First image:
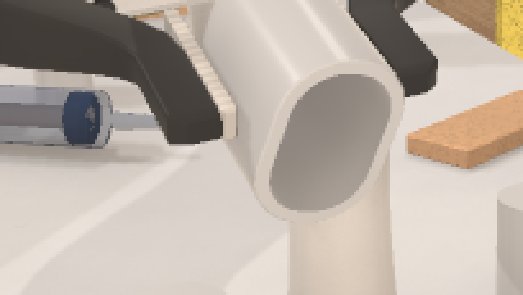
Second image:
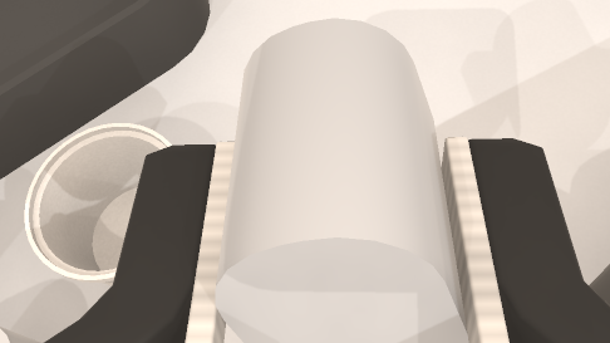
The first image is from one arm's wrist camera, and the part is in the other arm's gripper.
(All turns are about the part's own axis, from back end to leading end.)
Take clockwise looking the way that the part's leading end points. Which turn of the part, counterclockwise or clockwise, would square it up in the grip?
Clockwise
